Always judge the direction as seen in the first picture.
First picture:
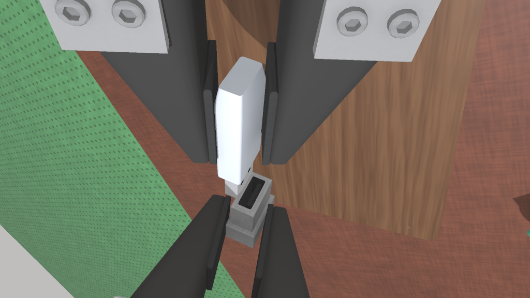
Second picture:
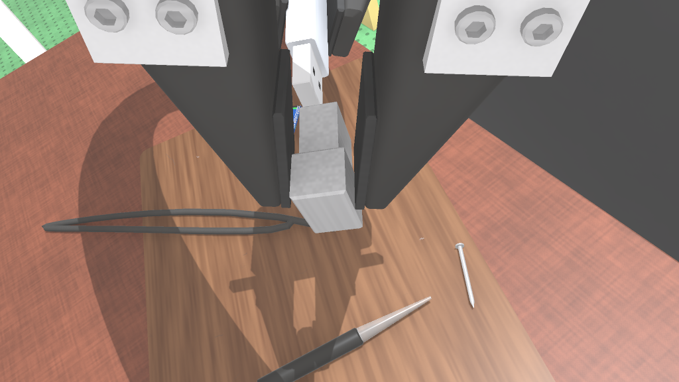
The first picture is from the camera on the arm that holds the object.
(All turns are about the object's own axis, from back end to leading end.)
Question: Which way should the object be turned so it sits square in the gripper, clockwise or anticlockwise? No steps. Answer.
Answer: anticlockwise

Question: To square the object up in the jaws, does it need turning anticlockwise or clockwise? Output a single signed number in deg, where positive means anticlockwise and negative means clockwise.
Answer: 25

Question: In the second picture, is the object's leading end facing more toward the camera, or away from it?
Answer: toward
